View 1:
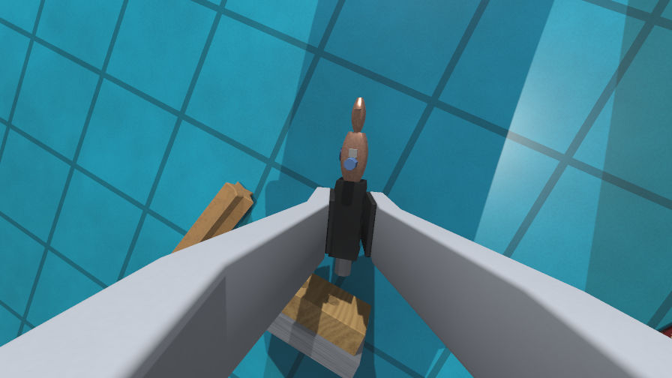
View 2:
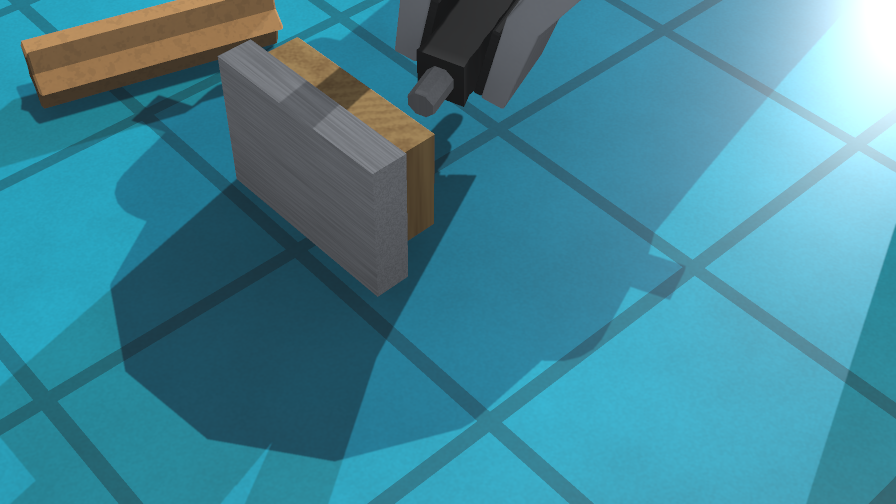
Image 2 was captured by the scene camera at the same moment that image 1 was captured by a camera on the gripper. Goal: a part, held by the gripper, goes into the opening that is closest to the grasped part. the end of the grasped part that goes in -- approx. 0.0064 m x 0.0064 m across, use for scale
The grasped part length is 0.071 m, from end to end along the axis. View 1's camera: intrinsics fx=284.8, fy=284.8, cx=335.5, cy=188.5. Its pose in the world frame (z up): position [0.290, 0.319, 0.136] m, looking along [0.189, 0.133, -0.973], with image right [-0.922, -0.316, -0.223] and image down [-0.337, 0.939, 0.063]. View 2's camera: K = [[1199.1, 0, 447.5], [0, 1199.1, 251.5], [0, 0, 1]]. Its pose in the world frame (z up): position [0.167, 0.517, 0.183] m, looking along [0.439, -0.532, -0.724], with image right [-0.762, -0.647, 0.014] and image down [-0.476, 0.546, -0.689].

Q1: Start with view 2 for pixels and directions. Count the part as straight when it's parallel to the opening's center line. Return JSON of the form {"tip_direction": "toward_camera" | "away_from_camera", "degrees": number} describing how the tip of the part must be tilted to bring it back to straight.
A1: {"tip_direction": "away_from_camera", "degrees": 8}
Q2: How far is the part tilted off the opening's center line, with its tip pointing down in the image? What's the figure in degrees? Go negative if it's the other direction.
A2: 18
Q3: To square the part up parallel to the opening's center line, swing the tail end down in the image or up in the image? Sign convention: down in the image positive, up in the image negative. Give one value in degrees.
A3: 18
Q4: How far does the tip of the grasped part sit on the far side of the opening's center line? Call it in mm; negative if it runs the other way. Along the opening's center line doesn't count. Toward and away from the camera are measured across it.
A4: 1.3
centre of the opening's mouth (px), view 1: (331, 299)
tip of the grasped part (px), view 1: (342, 272)
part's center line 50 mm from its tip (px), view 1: (354, 155)
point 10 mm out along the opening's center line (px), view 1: (341, 280)
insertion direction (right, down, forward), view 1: [-0.41, 0.90, 0.15]
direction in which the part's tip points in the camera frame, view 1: [-0.09, 0.98, 0.20]
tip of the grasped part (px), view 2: (420, 105)
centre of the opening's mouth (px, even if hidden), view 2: (377, 131)
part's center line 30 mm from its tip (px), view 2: (484, 20)
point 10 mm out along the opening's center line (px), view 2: (413, 110)
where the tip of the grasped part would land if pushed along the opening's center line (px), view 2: (375, 131)
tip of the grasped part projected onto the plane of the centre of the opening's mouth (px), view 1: (330, 297)
